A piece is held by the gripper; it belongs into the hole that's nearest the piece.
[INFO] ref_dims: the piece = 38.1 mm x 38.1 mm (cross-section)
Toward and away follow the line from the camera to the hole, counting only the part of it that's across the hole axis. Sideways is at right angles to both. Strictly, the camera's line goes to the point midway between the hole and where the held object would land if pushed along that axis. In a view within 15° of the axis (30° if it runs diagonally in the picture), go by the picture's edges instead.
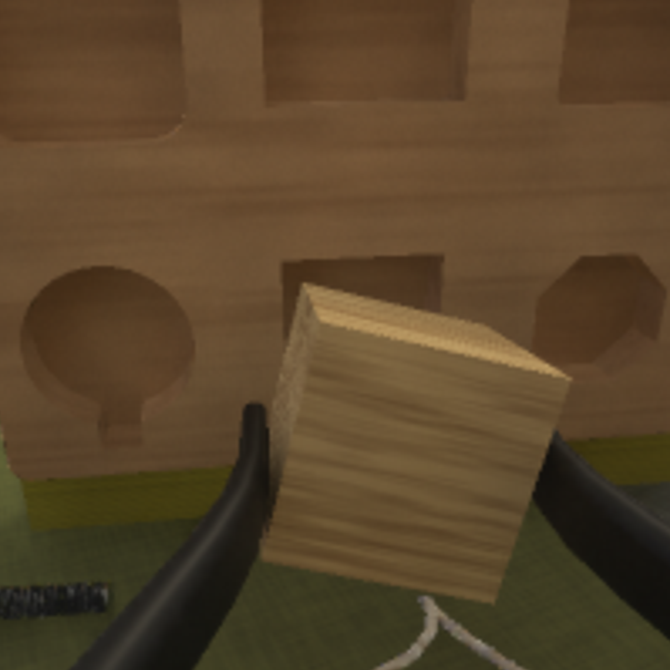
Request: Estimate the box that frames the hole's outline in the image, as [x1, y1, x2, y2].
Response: [281, 253, 444, 411]
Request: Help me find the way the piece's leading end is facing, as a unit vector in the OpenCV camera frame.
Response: [-0.06, -0.28, 0.96]
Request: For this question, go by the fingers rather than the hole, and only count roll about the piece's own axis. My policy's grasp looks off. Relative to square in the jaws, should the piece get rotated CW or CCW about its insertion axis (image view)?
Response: CCW
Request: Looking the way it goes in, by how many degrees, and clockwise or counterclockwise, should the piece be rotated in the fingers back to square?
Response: It should be rotated 14.8° counterclockwise back to square.
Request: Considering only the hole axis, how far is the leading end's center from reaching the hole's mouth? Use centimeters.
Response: 3.34 cm
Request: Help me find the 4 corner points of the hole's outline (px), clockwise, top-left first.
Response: [281, 261], [444, 253], [434, 401], [285, 411]
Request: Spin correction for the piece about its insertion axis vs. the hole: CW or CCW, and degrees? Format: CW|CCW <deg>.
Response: CCW 15.3
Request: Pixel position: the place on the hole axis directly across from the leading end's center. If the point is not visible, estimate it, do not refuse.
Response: [392, 391]
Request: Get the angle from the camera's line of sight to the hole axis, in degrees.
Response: 23.2°
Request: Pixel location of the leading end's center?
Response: [370, 394]
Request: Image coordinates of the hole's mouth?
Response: [362, 335]
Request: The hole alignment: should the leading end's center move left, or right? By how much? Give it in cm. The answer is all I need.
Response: Right, 0.43 cm
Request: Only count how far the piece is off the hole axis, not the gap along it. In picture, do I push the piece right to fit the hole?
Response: Yes
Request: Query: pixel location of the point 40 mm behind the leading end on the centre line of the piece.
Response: [408, 464]
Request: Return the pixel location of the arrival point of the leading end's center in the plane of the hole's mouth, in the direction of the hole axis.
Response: [343, 337]
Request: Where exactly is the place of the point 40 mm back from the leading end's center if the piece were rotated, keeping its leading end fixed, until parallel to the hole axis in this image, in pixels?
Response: [420, 500]
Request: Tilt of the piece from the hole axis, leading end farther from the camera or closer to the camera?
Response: Farther
